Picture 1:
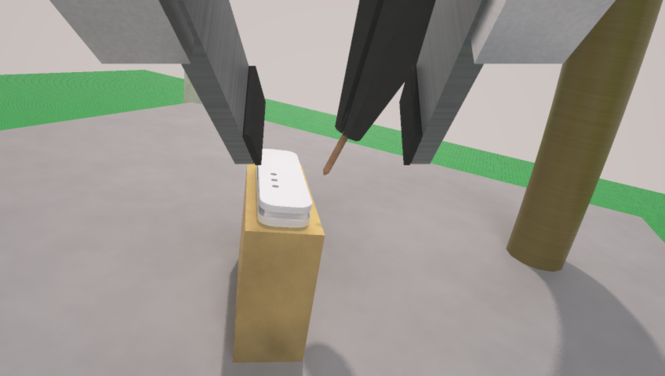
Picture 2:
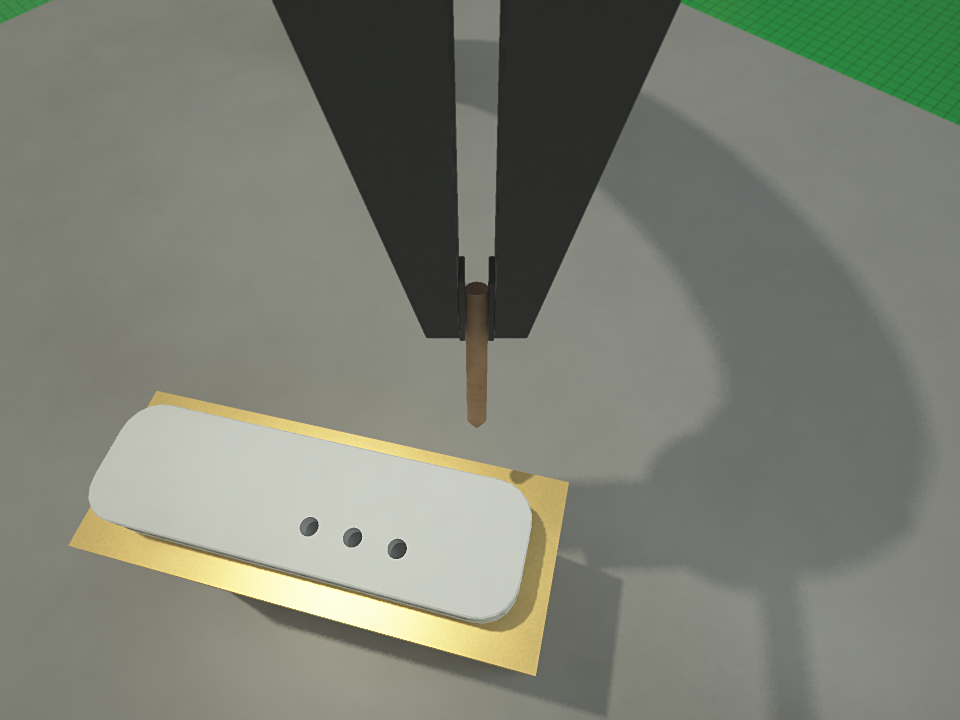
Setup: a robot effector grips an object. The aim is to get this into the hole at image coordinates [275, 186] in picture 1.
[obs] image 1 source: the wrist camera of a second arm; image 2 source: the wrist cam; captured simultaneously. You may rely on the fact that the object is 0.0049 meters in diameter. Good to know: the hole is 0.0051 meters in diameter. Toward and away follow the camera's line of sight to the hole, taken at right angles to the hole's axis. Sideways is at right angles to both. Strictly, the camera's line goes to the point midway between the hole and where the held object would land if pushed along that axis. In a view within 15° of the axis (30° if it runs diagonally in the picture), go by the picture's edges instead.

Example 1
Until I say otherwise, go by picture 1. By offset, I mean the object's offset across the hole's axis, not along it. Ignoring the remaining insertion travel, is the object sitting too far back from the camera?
No.
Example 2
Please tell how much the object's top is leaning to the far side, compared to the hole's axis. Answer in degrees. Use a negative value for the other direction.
5
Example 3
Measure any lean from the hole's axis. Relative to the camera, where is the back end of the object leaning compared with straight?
Away from the camera
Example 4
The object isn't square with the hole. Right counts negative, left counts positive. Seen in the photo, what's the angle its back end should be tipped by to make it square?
19°
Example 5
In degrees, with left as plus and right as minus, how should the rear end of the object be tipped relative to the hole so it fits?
+19°
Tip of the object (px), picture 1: (324, 174)
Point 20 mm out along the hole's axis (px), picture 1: (278, 160)
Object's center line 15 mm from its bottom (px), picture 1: (334, 156)
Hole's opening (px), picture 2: (397, 548)
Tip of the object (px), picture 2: (476, 426)
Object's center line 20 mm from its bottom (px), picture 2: (476, 367)
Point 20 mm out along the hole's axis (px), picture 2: (381, 532)
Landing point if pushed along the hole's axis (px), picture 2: (479, 449)
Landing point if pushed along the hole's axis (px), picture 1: (320, 197)
